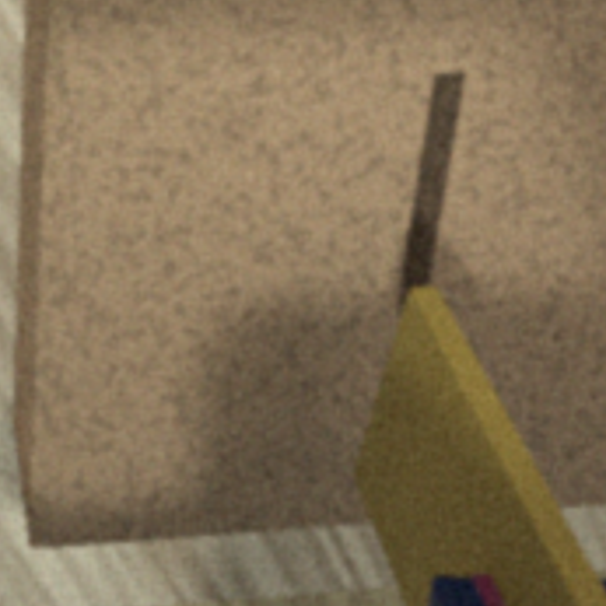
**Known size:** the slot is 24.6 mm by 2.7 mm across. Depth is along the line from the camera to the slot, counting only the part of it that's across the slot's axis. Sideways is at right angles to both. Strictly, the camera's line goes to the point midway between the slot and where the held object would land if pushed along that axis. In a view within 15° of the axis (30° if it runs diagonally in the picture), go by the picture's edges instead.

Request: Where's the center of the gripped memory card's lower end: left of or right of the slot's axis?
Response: left
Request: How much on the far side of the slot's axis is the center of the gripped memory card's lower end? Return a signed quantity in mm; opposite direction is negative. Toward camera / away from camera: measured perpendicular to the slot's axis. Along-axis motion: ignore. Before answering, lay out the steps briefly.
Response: Leading end at (390, 384), slot at (428, 199)
Gap along the axis ≈ 8.5 mm
Pushed straight in, it lands at (348, 306)
Its miss has a component of 54.4 px away from the camera
Scale that way ≈ 9.06 px/mm
Offset = 54.4 / 9.06 = 6.0 mm
Answer: 6.0
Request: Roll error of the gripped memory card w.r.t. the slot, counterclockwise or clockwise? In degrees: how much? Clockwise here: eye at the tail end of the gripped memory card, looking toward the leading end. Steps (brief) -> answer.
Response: Across its leading end, its midline runs from (378, 386) to (402, 383)
Matched to the slot, that would run from (378, 385) to (402, 383)
So it's rolled about 1° counterclockwise
Answer: counterclockwise, 1 deg
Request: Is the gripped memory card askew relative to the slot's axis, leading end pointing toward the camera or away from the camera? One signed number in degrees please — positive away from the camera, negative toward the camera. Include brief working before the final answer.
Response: Leading end at (390, 384)
10 mm back along its center line: (451, 513)
If it were straight, that would be at (450, 496)
The difference has a component of 17.8 px away from the camera
At about 9.87 px/mm, that's 17.8 / 9.87 = 1.8 mm
Its tail end leans asin(1.8 / 10) = 10° that way, so its leading end points toward the camera
Answer: -10
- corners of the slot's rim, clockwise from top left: (434, 73), (466, 72), (423, 315), (394, 317)
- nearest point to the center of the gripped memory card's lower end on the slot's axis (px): (479, 269)
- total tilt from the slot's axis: 11 deg
